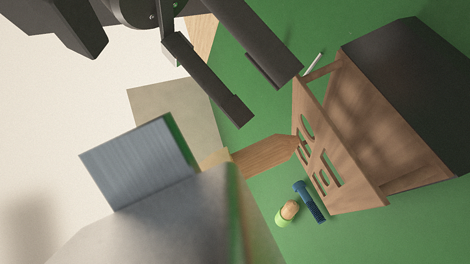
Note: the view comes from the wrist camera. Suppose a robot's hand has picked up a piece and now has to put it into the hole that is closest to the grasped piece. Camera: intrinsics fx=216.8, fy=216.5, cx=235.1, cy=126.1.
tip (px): (298, 139)
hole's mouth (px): (305, 127)
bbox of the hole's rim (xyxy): [298, 114, 313, 140]
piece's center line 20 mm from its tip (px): (272, 151)
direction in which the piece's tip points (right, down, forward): [0.90, -0.43, -0.04]
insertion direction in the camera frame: [0.90, -0.43, -0.04]
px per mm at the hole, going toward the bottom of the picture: 1.4
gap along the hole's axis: 9.8 mm
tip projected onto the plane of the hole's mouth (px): (310, 133)
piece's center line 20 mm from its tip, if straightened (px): (272, 151)
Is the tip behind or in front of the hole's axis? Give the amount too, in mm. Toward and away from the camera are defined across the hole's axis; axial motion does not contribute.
Hard to tell from this view: somewhere between 9.0 mm in front and 4.0 mm behind. A closer look or another angle would help.
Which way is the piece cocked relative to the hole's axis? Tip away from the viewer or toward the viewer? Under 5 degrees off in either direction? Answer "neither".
neither
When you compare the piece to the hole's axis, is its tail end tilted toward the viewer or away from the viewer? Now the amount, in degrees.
0 degrees
